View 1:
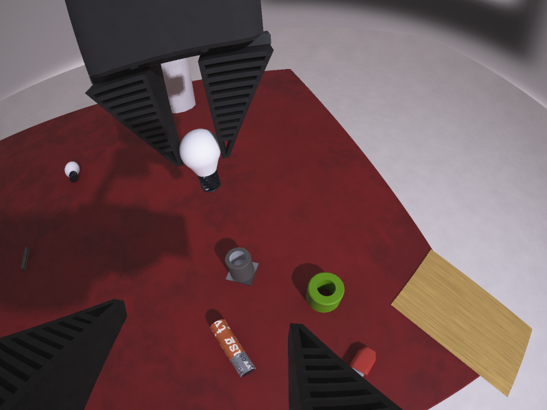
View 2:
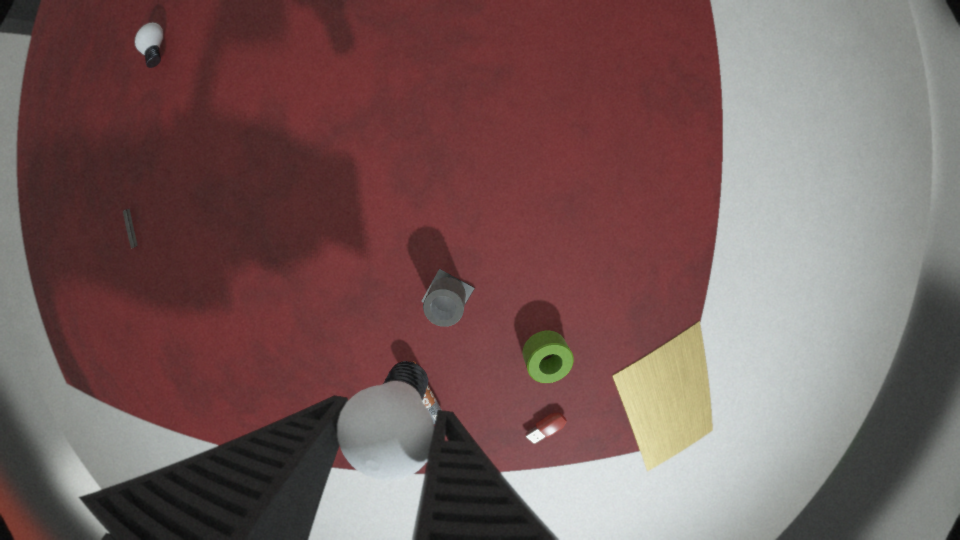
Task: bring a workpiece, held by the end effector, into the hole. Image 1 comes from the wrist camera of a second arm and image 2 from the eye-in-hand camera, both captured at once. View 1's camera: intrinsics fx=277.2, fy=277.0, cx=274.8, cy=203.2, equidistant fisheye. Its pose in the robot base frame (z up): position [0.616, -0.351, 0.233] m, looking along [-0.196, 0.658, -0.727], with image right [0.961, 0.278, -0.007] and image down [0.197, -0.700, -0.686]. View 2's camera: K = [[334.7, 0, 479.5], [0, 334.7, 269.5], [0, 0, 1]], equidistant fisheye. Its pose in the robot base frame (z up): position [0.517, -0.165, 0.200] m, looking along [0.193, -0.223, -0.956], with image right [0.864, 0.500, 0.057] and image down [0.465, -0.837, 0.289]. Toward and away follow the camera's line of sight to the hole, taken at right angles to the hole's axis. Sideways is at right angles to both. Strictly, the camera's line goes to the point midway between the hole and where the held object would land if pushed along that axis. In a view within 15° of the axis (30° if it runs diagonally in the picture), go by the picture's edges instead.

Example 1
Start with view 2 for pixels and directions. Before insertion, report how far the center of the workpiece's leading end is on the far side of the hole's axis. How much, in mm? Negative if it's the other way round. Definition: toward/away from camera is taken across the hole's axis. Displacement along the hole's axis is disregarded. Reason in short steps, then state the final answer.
View 2: leading end at (408, 377), hole at (443, 308)
View 1: leading end at (211, 186), hole at (237, 257)
Let g be the gap along the axis, d the offset away from view 2's camera, and s the offset to the right in view 2
s ≈ -4.4 mm
In view 2 it looks 26.6 mm out along the axis: 0.38 g + 0.93 d + 0.03 s = 26.6
In view 1 it looks 52.0 mm out along the axis: 0.58 g - 0.73 d - 0.36 s = 52.0
Solving: g = 81.3 mm, d = -4.5 mm
Answer: -4.5

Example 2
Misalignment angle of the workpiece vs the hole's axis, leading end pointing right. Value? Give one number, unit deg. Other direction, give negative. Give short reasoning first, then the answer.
Leading end at (408, 377)
30 mm back along its center line: (386, 432)
If it were straight, that would be at (388, 435)
The difference has a component of 2.7 px left
At about 3.73 px/mm, that's 2.7 / 3.73 = 0.7 mm
Its tail end leans asin(0.7 / 30) = 1° that way, so its leading end points right
Answer: +1

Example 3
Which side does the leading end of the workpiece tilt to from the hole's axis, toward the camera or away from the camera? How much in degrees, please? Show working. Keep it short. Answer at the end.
If it were straight, the workpiece would be seen about 35° from end-on
It's seen about 34° from end-on
Its tail end leans 35 - 34 = 1° toward the camera, so its leading end points away from the camera
Answer: away, 1 deg

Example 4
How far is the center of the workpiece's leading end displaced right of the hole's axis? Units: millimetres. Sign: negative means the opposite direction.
-4.4

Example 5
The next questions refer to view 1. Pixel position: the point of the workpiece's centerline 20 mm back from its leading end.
(204, 162)

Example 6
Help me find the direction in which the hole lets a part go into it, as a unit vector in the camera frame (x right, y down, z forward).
[0.08, 0.70, 0.71]

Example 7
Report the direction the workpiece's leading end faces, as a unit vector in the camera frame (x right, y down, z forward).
[0.10, 0.72, 0.68]

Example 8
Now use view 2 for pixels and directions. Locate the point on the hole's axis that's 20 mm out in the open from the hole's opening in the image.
(438, 322)

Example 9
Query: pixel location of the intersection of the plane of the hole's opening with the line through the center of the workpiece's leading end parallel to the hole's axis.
(438, 298)

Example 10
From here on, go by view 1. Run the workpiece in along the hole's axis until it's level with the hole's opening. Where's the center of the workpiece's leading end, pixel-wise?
(233, 253)
